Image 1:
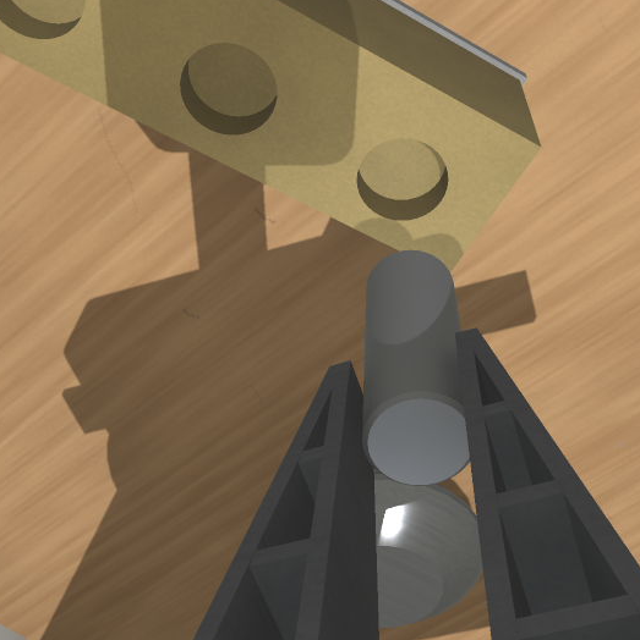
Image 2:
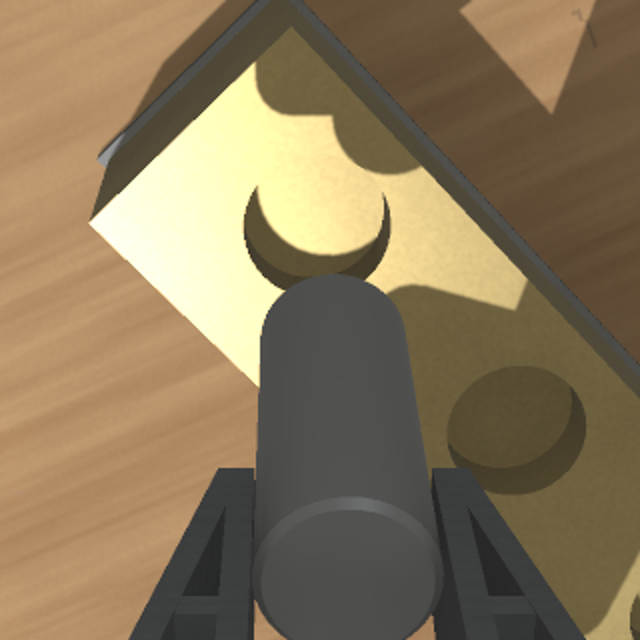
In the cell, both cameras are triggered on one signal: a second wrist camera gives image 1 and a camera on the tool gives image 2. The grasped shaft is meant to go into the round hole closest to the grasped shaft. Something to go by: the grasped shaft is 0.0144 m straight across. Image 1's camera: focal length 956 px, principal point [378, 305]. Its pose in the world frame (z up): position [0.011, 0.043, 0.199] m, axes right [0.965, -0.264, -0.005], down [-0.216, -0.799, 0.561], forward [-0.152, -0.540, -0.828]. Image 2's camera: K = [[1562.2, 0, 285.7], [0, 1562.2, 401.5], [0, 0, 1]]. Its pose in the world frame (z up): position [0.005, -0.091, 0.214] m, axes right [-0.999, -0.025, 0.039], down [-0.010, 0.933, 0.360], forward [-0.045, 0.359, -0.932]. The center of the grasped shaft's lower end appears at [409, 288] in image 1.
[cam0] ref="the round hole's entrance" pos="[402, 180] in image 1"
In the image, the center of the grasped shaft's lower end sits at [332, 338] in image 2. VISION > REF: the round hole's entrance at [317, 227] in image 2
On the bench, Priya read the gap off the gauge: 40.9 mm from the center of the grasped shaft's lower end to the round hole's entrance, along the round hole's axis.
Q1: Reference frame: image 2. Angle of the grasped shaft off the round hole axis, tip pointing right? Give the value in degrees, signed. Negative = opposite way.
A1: 3

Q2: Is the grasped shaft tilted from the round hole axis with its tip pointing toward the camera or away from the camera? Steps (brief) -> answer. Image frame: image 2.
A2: Tip at [332, 338]
30 mm back along its center line: [342, 493]
If it were straight, that would be at [357, 457]
The difference has a component of 33.3 px away from the camera
At about 11.16 px/mm, that's 33.3 / 11.16 = 3.0 mm
Its back end leans asin(3.0 / 30) = 6° that way, so its tip points toward the camera
Final answer: Toward

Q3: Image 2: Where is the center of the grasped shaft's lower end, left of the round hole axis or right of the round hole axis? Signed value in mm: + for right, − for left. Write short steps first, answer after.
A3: Tip at [332, 338], round hole at [317, 227]
Gap along the axis ≈ 40.9 mm
Pushed straight in, it lands at [310, 232]
Its miss has a component of 7.3 px left
Scale that way ≈ 8.09 px/mm
Offset = 7.3 / 8.09 = 0.9 mm
Final answer: -0.9
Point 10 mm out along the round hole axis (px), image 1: [403, 204]
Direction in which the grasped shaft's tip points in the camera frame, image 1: [0.00, -0.46, 0.89]
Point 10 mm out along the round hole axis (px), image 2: [322, 249]
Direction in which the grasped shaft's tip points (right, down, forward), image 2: [0.00, -0.46, 0.89]
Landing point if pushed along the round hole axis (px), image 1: [405, 176]

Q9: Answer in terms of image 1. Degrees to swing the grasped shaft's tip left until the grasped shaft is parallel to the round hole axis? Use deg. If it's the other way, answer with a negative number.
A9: -1
